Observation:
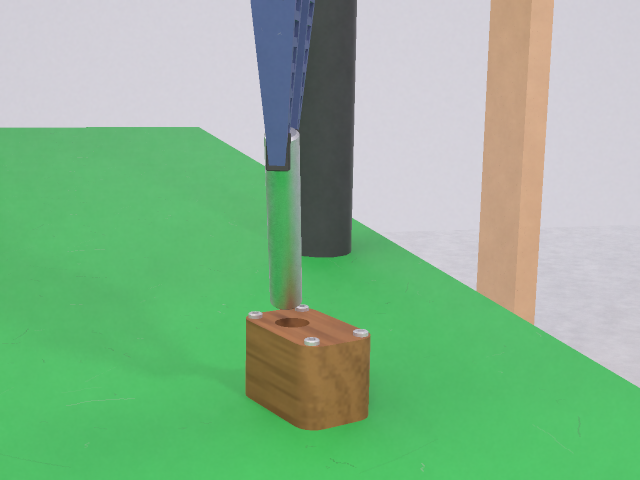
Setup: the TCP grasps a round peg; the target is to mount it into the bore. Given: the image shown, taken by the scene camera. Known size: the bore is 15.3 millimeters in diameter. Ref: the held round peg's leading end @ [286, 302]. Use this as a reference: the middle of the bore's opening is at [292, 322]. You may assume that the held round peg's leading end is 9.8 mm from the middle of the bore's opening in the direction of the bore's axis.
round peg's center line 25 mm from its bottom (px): [284, 253]
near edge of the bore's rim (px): [292, 327]
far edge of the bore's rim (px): [292, 317]
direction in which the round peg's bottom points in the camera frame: [0.00, 0.85, 0.52]
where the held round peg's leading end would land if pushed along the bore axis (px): [286, 323]
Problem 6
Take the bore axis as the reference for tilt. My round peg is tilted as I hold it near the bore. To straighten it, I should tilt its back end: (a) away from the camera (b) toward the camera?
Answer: a
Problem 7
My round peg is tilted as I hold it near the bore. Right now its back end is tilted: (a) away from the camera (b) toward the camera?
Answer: b
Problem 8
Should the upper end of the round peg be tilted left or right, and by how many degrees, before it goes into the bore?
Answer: Right, 2 degrees
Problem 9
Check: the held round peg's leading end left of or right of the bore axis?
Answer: left
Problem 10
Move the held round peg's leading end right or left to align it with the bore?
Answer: right
